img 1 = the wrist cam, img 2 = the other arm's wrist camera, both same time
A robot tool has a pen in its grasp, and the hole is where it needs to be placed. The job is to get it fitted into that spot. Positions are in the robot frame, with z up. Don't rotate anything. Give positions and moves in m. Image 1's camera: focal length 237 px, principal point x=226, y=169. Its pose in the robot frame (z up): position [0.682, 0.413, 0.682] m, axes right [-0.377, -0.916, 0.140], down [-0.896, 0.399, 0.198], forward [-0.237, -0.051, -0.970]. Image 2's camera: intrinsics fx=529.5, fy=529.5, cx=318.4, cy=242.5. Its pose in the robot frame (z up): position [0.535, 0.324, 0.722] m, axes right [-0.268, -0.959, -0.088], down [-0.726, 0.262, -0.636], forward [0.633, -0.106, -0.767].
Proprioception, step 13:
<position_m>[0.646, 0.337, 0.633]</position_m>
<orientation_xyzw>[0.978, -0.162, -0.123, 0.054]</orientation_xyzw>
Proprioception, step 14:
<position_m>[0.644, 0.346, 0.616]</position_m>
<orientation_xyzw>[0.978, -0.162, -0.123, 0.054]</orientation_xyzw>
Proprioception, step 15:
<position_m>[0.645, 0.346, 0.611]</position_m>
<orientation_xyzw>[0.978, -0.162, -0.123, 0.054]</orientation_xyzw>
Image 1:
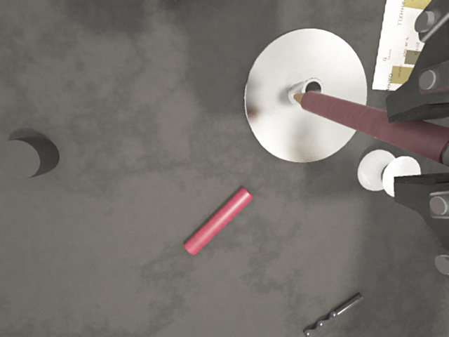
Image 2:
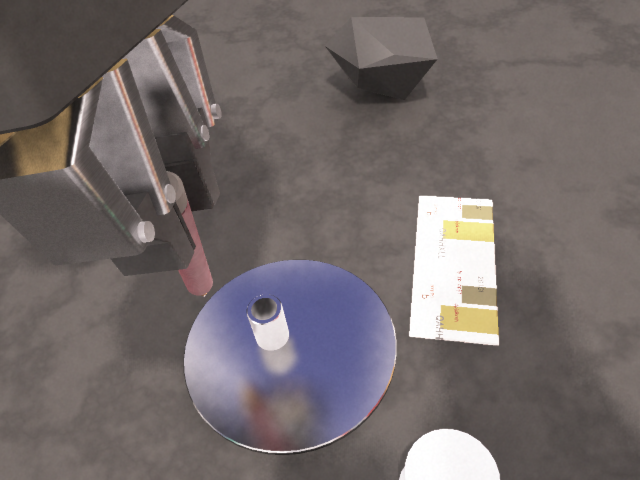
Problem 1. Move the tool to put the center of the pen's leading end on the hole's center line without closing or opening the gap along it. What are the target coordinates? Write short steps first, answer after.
Now at [0.645, 0.346, 0.611]
Move by [-0.004, -0.023, 0.000]
x: 0.645 - 0.004 = 0.641
y: 0.346 - 0.023 = 0.323
z: 0.611 + 0.000 = 0.611
Final answer: [0.641, 0.323, 0.611]
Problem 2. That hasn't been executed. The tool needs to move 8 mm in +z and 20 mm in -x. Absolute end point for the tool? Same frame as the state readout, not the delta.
[0.625, 0.346, 0.619]
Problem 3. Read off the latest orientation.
[0.978, -0.162, -0.123, 0.054]
